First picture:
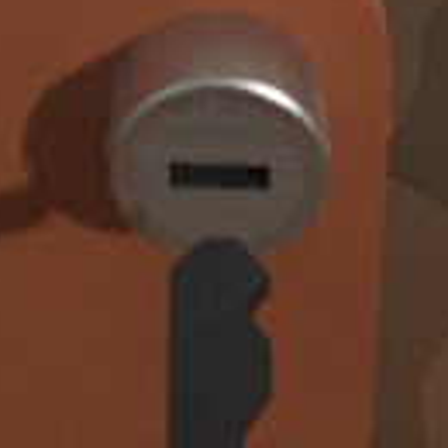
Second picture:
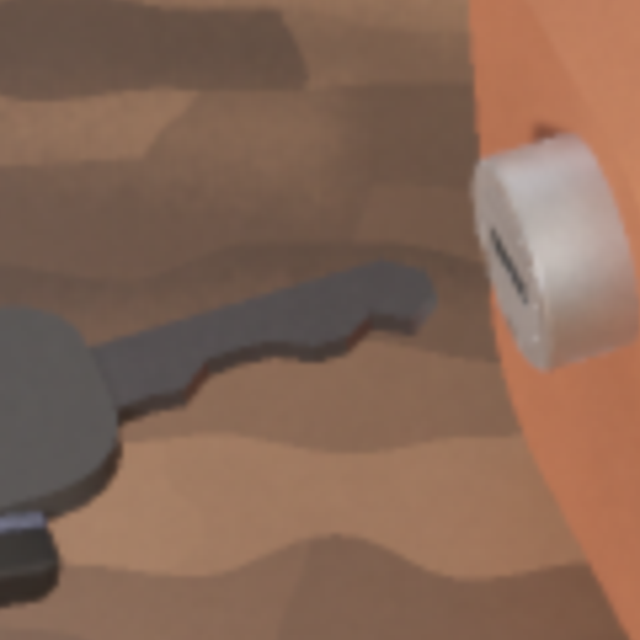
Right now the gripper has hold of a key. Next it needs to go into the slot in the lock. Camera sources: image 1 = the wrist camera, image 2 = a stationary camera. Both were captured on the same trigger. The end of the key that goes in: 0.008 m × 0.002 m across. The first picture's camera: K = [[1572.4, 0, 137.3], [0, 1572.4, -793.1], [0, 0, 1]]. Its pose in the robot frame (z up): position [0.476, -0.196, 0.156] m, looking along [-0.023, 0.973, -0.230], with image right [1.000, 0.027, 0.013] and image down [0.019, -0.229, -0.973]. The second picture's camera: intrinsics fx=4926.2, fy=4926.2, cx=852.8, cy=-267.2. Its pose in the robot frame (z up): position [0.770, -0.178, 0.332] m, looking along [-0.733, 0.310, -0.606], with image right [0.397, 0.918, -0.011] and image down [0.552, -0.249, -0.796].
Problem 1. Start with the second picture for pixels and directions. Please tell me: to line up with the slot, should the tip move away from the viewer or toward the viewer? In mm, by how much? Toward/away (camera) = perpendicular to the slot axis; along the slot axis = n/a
0.1 mm toward
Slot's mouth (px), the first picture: [219, 176]
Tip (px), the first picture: [219, 248]
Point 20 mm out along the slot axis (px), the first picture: [226, 410]
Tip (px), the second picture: [431, 288]
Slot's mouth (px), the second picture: [509, 266]
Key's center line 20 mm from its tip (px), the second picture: [201, 357]
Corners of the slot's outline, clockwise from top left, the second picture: [491, 223], [526, 287], [528, 309], [493, 245]
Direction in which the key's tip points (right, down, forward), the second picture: [0.92, -0.25, 0.31]
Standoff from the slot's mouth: 6.8 mm
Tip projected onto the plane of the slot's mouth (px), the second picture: [508, 264]
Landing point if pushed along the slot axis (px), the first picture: [217, 176]
